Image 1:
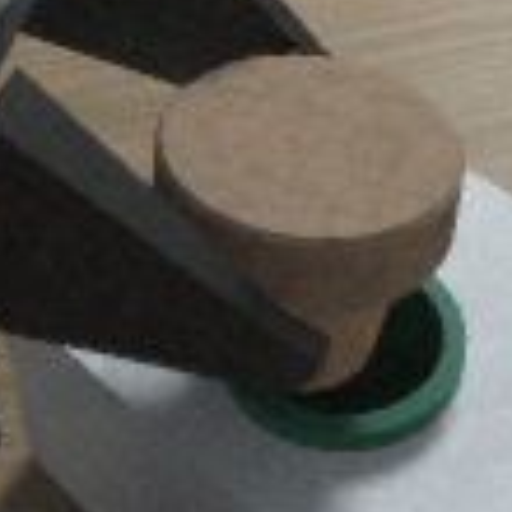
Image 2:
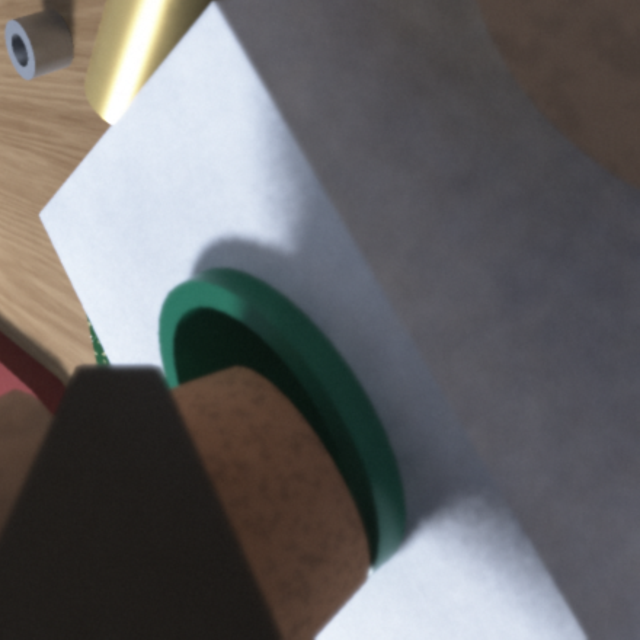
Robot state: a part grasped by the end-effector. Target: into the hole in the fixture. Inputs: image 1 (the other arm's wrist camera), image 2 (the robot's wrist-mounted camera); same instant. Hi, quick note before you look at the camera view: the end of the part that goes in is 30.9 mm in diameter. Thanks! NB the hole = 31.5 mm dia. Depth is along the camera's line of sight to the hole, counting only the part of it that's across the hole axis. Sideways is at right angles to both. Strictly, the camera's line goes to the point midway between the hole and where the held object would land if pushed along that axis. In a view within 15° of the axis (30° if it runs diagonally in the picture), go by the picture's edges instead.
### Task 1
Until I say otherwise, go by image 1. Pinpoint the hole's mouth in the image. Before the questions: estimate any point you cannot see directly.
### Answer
(340, 330)

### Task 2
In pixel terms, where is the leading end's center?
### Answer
(291, 328)

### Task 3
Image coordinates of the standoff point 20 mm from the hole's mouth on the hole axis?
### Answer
(340, 236)

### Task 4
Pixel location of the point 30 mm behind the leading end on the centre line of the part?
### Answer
(306, 173)

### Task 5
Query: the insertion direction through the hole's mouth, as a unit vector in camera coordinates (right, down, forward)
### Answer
[0.04, 0.82, 0.58]

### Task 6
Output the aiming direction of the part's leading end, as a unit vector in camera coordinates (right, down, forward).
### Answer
[-0.05, 0.85, 0.53]

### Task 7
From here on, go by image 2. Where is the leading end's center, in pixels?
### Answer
(287, 473)

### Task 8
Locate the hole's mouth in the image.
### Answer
(252, 428)

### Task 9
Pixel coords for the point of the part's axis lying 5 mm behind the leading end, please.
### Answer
(251, 496)

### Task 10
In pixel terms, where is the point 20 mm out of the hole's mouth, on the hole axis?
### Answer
(114, 520)

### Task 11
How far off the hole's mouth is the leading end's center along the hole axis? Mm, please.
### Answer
1.6 mm

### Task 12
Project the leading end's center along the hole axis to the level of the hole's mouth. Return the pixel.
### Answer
(297, 466)

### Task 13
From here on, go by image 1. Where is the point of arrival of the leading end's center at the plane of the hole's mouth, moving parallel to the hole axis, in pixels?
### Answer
(291, 335)

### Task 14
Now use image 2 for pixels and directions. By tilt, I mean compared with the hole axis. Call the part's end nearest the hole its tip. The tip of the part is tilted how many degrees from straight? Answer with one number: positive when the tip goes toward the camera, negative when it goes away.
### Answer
+5.9°

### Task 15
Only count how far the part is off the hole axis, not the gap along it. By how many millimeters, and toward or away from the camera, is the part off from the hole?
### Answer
4.6 mm toward the camera.

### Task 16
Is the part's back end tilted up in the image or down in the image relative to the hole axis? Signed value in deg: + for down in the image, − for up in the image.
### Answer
-2.5

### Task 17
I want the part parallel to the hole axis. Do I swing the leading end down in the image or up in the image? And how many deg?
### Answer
Up, 2.5 degrees
